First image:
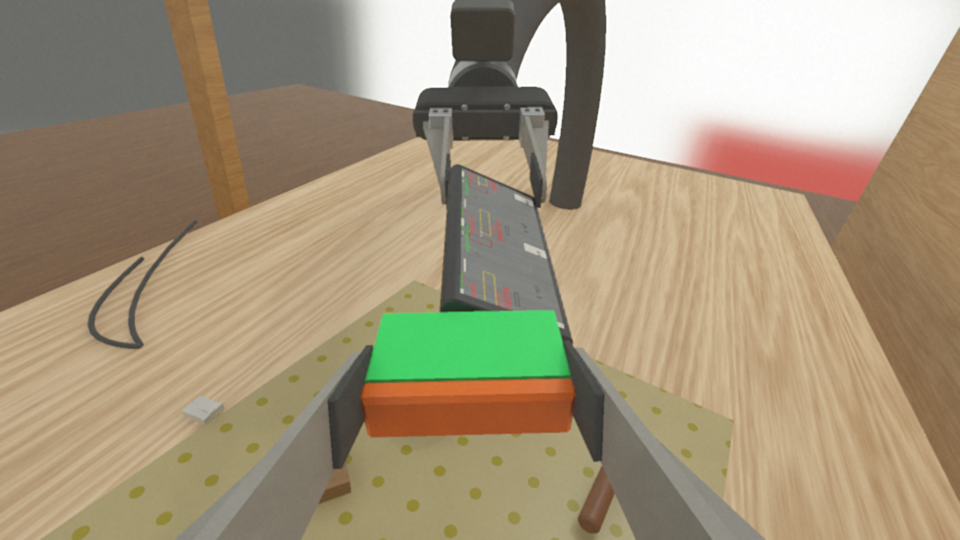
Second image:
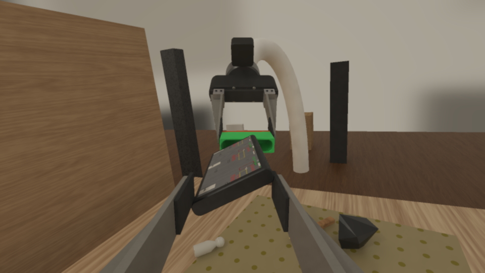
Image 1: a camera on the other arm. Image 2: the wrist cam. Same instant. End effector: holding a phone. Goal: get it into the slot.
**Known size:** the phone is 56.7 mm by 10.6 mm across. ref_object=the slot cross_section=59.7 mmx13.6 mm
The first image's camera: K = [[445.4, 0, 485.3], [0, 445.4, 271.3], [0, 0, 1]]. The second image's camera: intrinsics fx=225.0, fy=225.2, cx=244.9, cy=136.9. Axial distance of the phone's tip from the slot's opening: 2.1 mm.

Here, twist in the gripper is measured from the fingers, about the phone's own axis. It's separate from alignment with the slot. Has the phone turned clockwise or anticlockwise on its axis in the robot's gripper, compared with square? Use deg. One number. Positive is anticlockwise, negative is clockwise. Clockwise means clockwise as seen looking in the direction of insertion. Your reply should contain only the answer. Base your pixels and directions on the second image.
26
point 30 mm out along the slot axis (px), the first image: [469, 285]
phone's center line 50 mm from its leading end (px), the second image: [233, 160]
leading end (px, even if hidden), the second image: [234, 148]
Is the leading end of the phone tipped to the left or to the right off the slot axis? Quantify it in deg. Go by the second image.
left, 1°
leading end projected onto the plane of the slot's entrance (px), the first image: [509, 332]
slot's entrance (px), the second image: [247, 145]
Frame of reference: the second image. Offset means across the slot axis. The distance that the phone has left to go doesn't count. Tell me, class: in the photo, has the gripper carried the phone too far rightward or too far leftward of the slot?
It has carried it too far leftward.
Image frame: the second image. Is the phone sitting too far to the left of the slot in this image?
Yes
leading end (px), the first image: [509, 329]
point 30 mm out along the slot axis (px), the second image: [248, 154]
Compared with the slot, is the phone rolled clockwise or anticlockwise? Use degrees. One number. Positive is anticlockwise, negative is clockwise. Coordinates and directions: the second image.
26
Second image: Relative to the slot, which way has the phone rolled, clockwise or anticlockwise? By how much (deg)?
anticlockwise, 26°
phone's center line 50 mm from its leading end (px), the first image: [500, 255]
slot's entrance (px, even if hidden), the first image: [469, 329]
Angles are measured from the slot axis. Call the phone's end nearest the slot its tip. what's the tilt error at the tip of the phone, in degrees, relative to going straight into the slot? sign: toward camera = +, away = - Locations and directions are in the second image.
-4°
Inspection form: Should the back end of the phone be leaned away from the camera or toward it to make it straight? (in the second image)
The back end should be leaned 4° away from the camera.
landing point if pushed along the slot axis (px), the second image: [234, 147]
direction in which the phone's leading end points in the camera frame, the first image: [0.04, 0.60, -0.80]
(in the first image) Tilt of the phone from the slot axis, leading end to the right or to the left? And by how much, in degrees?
0°
